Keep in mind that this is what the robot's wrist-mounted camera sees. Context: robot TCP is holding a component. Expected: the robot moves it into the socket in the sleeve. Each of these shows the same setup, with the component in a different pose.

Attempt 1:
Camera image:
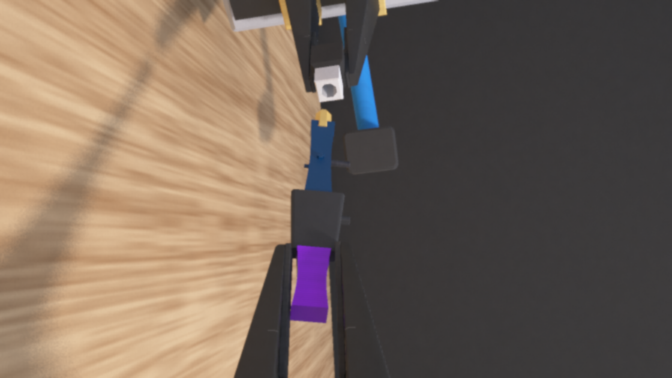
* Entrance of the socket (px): x=328, y=90
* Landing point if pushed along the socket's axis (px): x=323, y=96

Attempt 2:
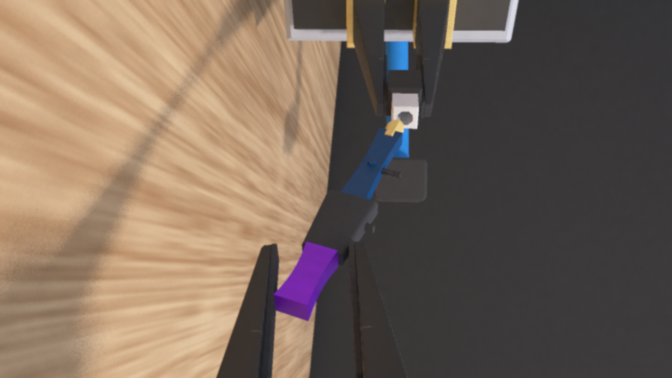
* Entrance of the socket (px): x=404, y=118
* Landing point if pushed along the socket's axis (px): x=398, y=118

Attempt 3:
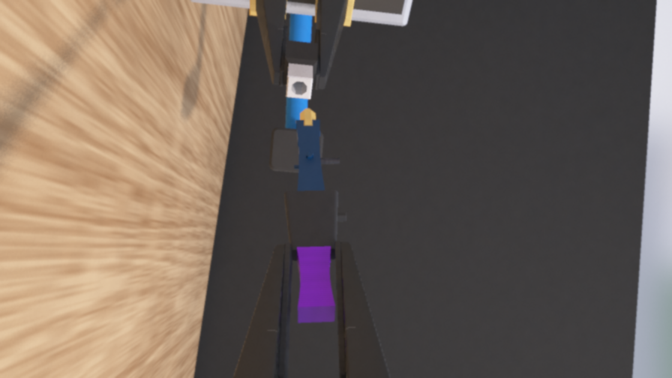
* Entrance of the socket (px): x=299, y=88
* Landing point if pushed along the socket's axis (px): x=307, y=91

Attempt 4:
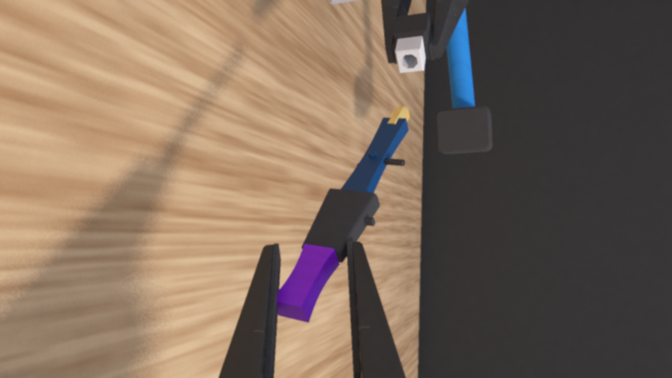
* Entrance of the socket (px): x=409, y=61
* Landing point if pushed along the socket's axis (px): x=409, y=75

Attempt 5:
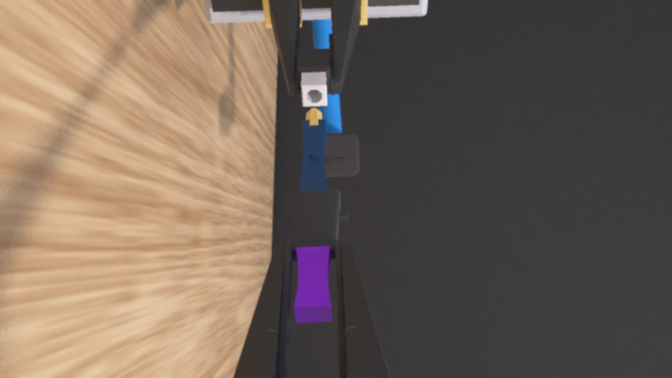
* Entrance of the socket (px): x=314, y=96
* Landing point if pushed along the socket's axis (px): x=314, y=96

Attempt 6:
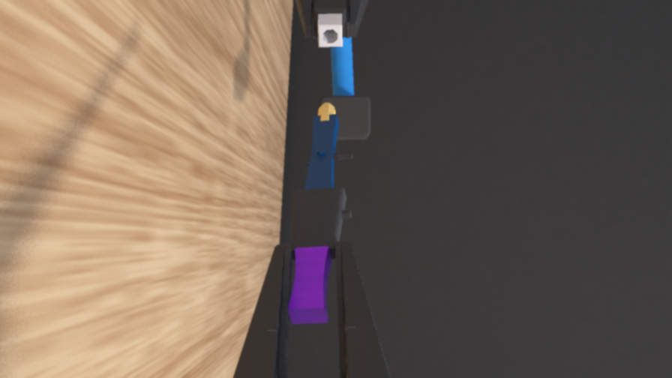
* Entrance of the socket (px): x=330, y=36
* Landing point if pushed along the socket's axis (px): x=328, y=60

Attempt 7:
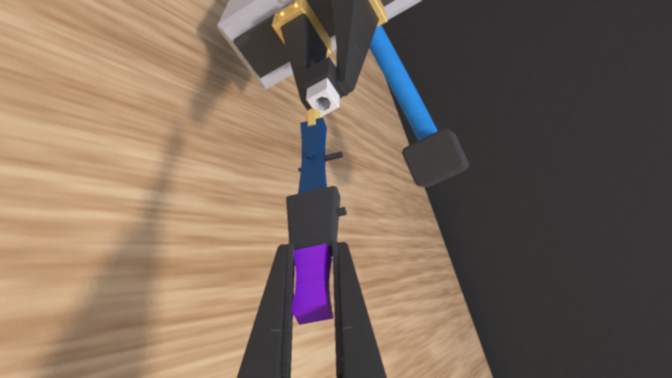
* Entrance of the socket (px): x=322, y=103
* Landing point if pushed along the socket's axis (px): x=314, y=96

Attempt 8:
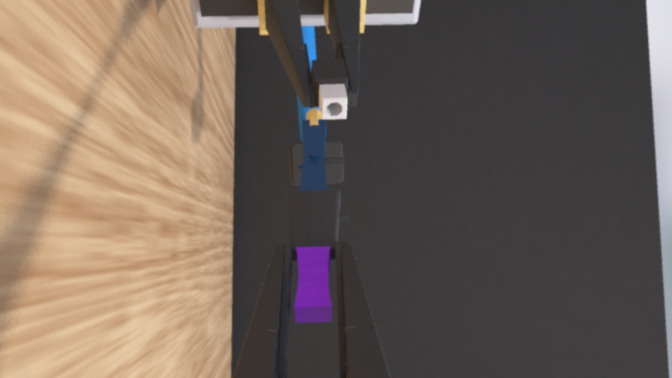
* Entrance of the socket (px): x=334, y=109
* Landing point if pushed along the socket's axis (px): x=314, y=111
